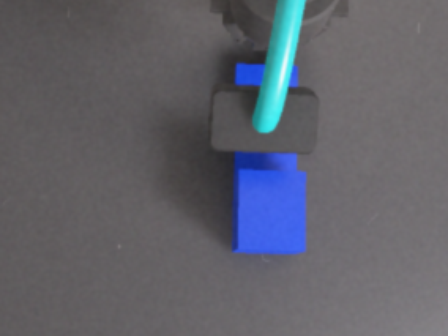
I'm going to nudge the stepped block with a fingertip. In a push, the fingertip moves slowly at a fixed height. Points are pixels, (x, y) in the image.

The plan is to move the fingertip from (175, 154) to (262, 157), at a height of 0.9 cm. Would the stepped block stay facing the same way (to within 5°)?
No.
